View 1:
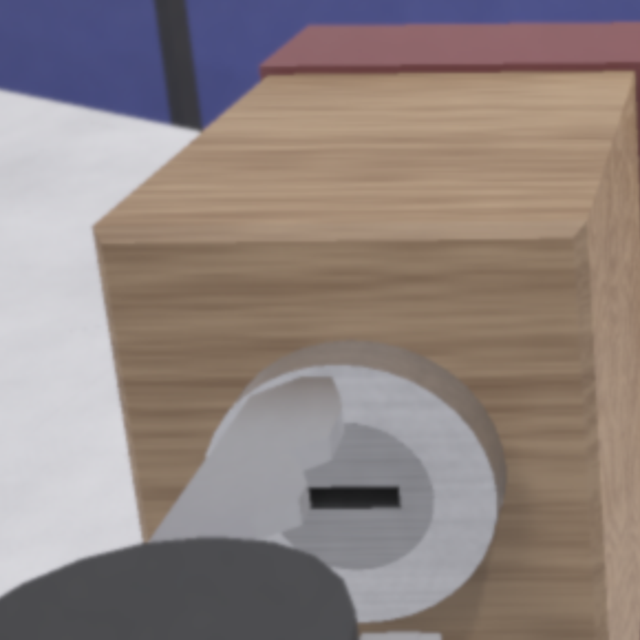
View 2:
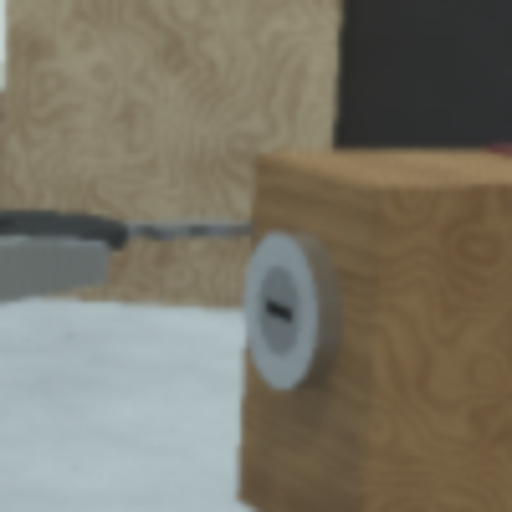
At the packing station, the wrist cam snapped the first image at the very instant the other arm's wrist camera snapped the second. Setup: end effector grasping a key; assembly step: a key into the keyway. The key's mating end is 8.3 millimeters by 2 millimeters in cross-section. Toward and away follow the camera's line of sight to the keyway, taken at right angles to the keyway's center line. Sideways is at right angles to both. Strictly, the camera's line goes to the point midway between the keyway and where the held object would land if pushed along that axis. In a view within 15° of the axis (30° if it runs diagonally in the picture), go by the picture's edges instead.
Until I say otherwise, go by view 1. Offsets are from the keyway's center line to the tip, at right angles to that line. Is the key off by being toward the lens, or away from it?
Toward the lens, 11.9 mm.
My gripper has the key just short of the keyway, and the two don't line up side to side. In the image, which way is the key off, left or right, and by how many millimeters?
Left, 6.6 mm
